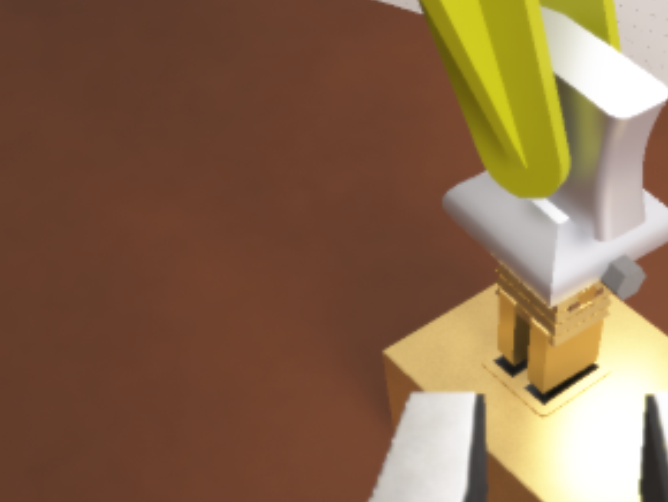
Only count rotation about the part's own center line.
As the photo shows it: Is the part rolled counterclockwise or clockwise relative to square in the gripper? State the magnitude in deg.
Clockwise, 21.1°
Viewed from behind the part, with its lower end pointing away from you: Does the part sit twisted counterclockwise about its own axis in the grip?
No
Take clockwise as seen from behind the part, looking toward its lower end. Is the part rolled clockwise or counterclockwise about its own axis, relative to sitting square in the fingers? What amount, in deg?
Clockwise, 21.1°
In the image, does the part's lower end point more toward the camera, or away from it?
Away
